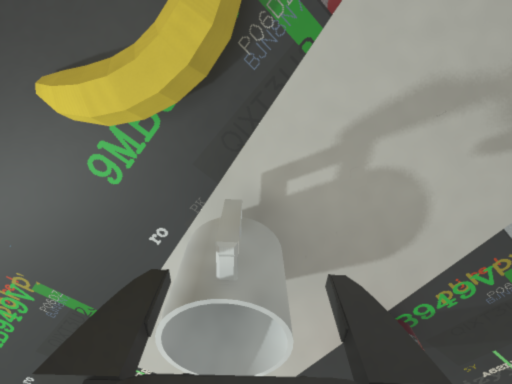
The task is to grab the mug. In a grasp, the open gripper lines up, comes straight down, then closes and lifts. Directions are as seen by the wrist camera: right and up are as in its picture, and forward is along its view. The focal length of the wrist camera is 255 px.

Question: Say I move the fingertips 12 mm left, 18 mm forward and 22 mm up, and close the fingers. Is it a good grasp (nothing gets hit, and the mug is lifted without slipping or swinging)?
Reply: Yes
